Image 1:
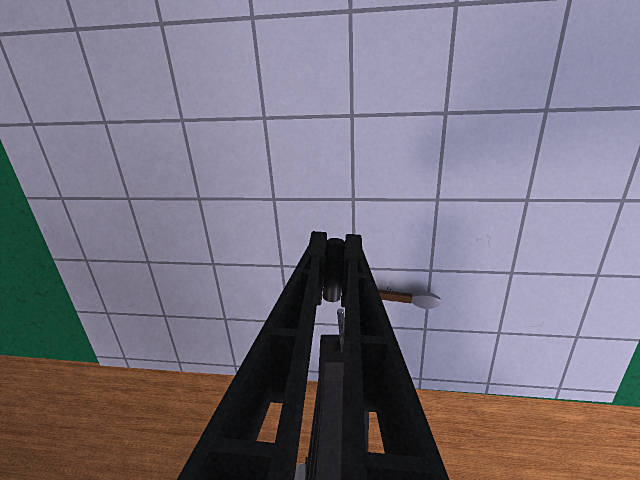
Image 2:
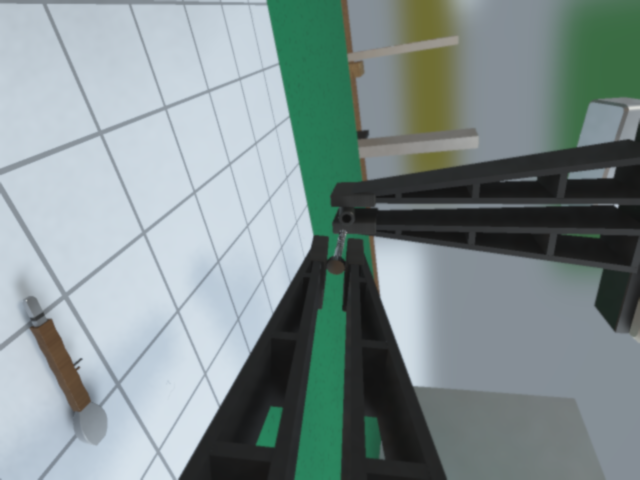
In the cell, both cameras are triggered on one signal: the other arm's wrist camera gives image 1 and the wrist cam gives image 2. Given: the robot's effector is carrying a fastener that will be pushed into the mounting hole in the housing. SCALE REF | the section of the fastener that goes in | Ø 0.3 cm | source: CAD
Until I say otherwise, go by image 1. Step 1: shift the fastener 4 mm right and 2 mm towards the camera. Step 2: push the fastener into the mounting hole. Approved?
No. That move goes the wrong way. Swing the fastener's back end 9° left and 6° towards the camera, pivoting on its tip. Move the fastener 4 mm left and 2 mm towards the camera. Then push it straight in.
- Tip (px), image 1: [340, 310]
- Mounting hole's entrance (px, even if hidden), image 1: [331, 298]
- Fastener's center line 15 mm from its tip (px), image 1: [343, 340]
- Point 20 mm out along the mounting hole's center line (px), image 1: [328, 342]
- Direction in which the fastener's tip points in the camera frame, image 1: [-0.10, -0.91, -0.40]
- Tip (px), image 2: [342, 232]
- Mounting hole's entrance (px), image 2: [346, 218]
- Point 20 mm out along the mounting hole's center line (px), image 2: [345, 237]
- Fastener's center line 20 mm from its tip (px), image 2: [337, 259]
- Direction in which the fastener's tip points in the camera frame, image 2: [0.16, -0.54, 0.82]
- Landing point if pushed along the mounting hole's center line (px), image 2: [343, 227]
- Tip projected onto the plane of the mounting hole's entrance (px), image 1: [341, 297]
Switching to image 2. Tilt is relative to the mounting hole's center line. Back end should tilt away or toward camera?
toward
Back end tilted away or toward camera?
away
